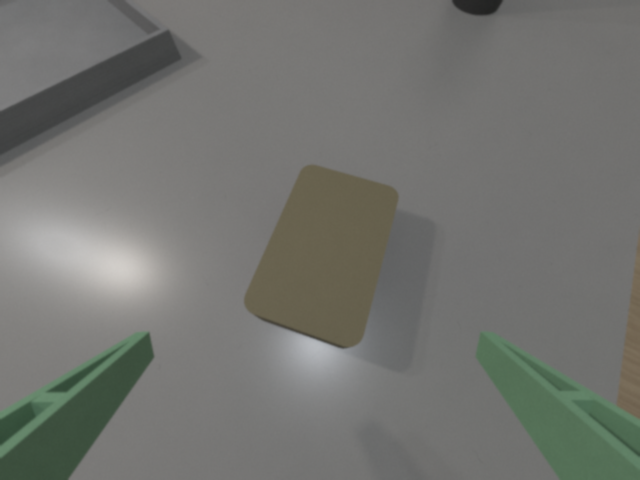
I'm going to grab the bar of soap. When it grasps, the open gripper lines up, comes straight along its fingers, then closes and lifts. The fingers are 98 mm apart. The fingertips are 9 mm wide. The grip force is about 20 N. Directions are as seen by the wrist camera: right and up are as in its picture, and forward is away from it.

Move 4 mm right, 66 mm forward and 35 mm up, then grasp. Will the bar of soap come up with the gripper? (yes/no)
yes

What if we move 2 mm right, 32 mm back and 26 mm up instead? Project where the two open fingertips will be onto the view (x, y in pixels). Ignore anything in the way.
[50, 269] and [589, 270]

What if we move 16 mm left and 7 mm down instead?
[99, 368] and [426, 368]
